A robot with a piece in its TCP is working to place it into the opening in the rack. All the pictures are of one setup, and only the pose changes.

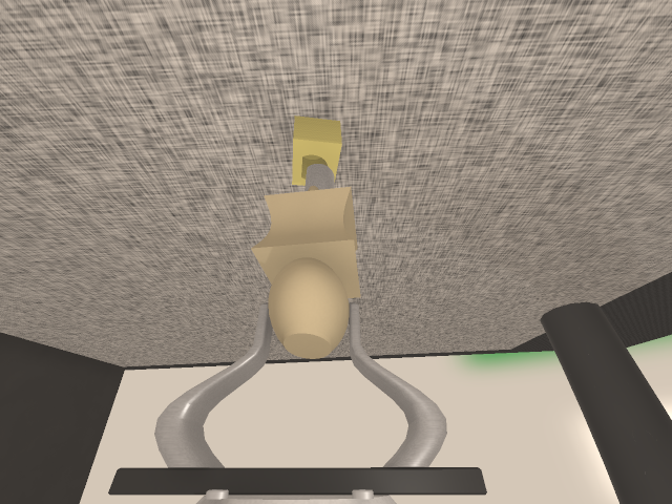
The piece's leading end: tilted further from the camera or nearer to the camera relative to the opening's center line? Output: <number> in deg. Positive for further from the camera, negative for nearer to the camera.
6.2

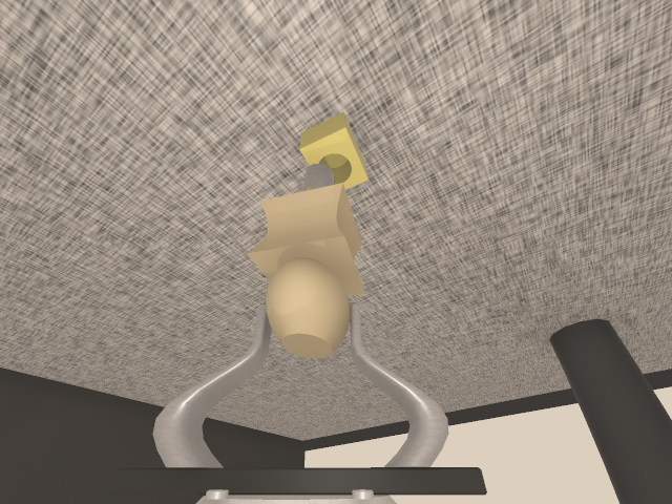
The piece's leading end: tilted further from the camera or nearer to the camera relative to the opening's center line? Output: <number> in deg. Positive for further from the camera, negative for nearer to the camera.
-5.4

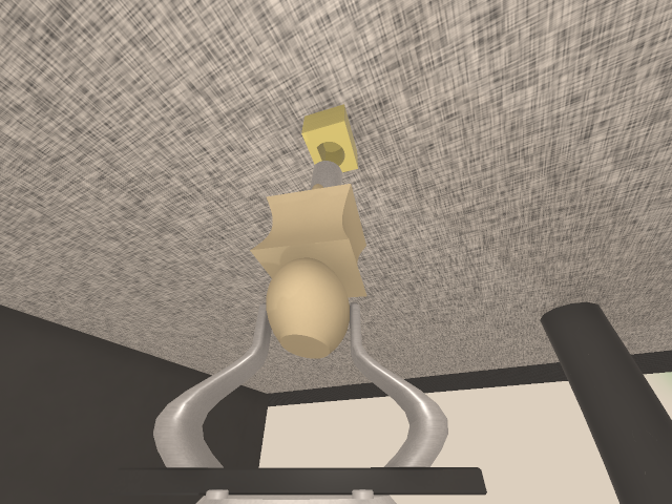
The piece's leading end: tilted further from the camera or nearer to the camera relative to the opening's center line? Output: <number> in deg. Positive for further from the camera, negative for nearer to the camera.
-1.2

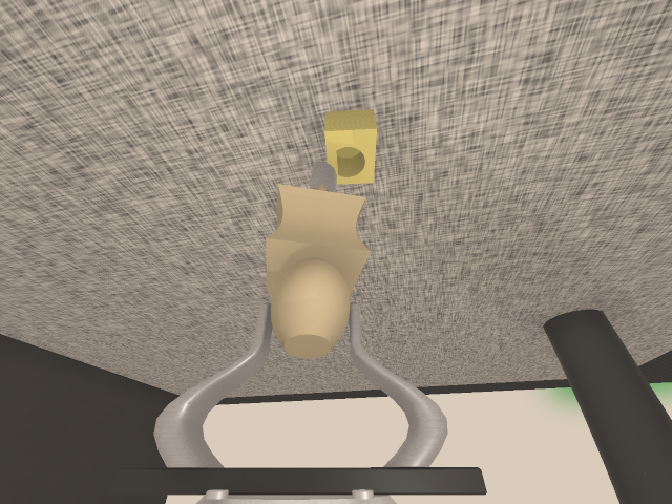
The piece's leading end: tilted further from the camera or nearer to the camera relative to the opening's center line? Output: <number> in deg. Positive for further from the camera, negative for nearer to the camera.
-1.0

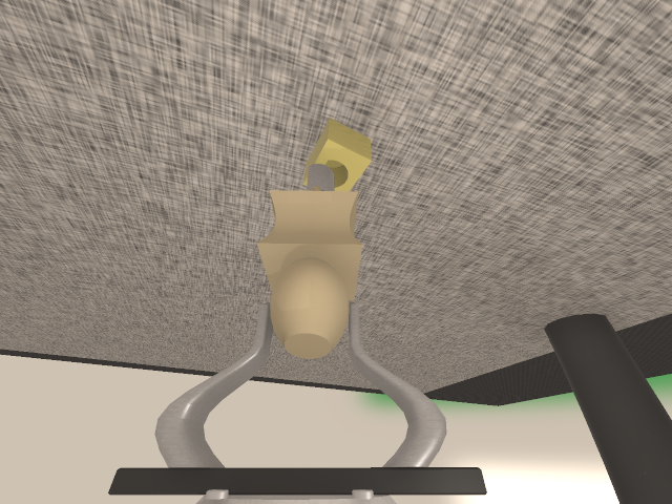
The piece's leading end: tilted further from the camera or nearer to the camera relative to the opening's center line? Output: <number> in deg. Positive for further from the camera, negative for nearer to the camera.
2.1

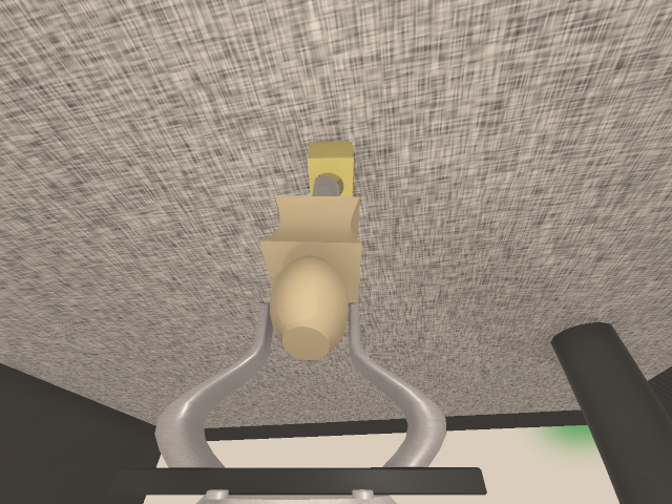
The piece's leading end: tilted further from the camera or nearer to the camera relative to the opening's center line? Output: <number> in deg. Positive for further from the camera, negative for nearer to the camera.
0.0
